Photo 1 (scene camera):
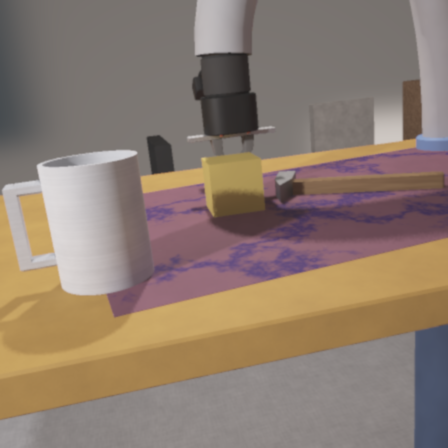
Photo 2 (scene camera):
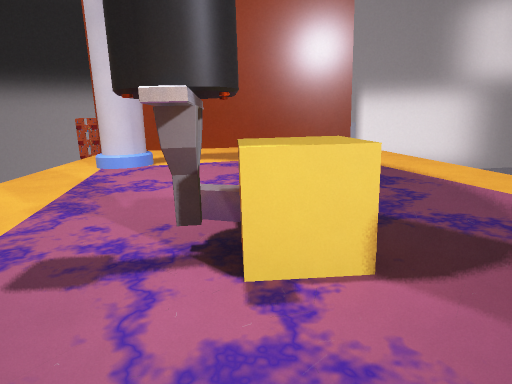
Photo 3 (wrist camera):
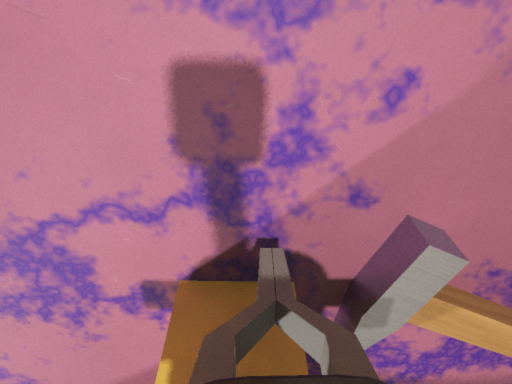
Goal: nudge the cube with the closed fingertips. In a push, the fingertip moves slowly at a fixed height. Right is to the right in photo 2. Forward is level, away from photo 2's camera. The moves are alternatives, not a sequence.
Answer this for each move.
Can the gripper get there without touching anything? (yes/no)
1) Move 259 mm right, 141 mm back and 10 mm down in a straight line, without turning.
no
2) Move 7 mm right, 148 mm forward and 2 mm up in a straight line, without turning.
no
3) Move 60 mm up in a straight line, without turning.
yes
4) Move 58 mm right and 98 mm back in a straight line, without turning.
no
